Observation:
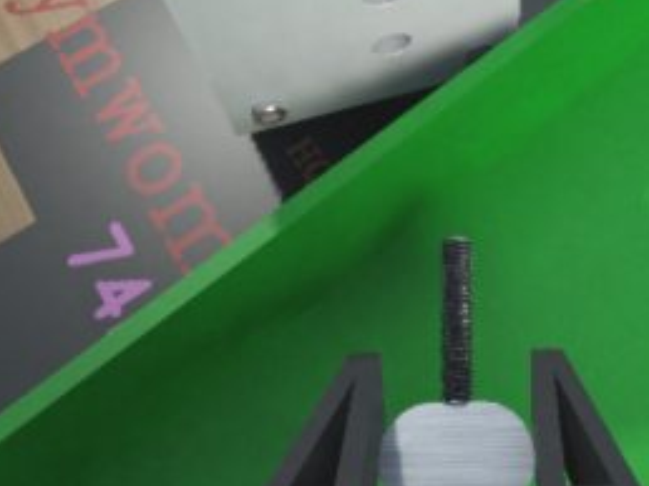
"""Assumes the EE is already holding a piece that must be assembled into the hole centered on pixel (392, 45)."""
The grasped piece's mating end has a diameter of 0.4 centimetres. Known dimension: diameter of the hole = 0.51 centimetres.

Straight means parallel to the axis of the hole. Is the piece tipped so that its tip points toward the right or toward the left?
Its tip points toward the right.
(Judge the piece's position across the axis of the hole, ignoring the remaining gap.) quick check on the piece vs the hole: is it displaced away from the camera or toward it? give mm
away from the camera, 8.8 mm
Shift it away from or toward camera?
Toward
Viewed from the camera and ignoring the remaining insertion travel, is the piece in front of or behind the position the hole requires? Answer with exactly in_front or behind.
behind
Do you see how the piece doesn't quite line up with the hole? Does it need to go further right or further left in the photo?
It needs to go further left.
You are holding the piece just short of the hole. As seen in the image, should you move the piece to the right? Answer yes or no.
No
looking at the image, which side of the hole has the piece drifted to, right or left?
right
